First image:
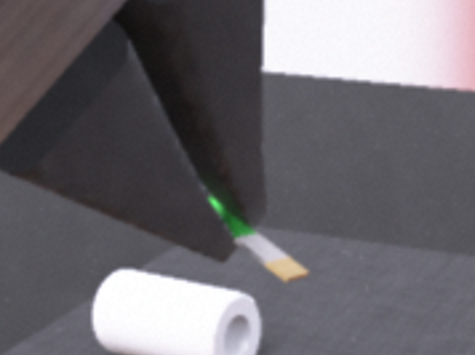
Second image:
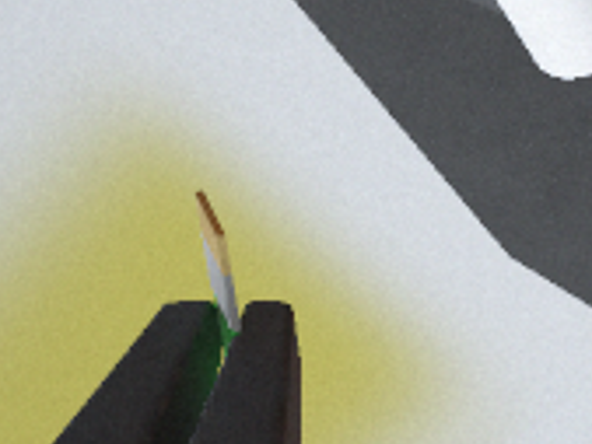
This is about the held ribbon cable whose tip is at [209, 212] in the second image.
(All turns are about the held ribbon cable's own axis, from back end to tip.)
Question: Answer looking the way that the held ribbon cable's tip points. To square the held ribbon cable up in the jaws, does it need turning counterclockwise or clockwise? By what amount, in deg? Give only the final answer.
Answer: Counterclockwise, 28°

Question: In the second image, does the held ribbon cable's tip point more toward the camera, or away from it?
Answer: Toward

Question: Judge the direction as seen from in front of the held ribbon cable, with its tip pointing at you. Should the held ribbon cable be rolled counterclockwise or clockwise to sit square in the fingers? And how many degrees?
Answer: Clockwise, 28°

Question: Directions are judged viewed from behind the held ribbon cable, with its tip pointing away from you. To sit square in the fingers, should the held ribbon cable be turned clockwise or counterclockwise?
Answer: Counterclockwise

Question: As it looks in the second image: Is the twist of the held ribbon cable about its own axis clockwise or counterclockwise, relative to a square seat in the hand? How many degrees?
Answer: Counterclockwise, 28°
